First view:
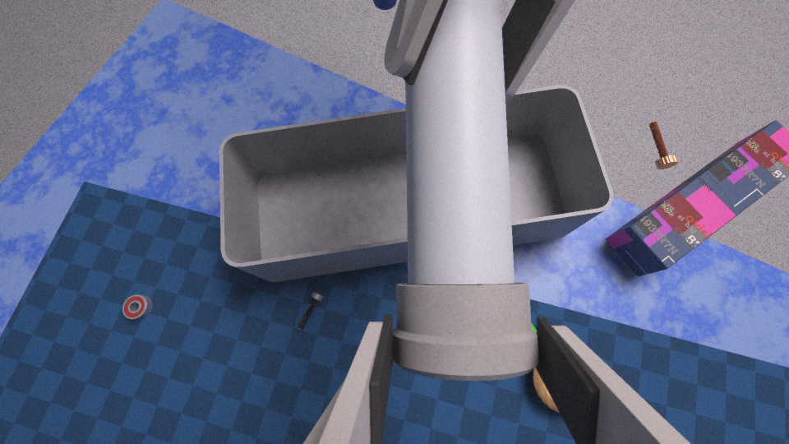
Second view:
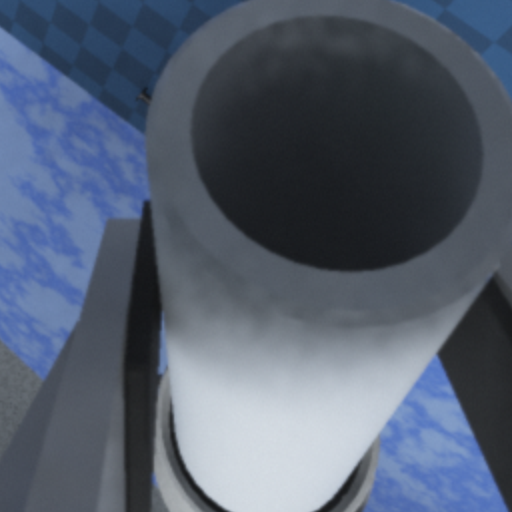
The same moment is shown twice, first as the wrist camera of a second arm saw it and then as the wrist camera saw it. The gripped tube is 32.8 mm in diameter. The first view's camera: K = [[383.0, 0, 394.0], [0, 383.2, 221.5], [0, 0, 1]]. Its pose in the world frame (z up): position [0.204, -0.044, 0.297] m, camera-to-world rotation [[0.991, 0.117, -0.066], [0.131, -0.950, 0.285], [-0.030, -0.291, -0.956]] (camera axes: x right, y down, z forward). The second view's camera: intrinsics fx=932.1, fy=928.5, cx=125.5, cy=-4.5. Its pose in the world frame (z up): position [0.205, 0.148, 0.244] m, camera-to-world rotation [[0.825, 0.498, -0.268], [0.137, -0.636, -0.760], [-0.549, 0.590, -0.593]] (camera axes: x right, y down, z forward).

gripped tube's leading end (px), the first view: (460, 282)
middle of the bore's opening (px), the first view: (460, 283)
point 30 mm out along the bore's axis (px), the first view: (457, 189)
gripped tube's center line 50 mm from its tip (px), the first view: (455, 130)
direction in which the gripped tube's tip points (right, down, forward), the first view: [0.01, 0.99, -0.13]
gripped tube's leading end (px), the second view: (265, 419)
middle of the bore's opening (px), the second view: (266, 419)
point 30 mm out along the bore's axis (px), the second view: (276, 376)
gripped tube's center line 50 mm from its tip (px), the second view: (284, 337)
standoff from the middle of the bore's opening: 0.2 mm
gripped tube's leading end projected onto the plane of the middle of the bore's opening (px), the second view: (264, 419)
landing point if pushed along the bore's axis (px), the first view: (460, 283)
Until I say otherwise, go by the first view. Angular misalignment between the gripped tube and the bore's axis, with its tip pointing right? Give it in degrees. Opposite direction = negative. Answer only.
0
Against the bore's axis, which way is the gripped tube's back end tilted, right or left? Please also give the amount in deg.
0°
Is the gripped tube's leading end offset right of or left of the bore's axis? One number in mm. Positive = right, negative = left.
-0.2
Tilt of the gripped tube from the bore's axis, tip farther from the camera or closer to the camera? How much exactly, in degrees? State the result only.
0°
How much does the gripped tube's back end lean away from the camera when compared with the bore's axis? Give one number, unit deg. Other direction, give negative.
0
